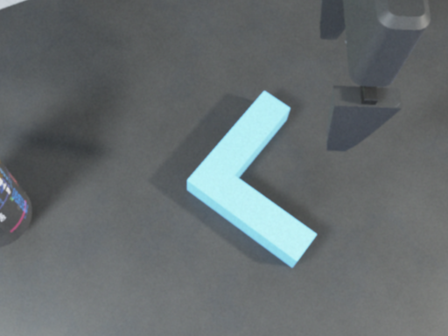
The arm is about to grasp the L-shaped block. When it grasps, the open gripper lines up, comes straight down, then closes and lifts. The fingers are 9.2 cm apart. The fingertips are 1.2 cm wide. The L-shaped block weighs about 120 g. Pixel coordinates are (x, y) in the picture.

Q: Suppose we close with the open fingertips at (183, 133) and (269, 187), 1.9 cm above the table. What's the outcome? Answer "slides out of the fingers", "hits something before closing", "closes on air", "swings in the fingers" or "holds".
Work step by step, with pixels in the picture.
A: Way in: clear.
The fingers overlap it by 0.4 cm from their tips.
Width at the pads: 2.9 cm
Once gripped, the pads press on it head-on.
Weight: about 120 g
Center of mass: (249, 178), 2.4 cm horizontally from the middle of where it's gripped
The pads can hold that.
Answer: holds
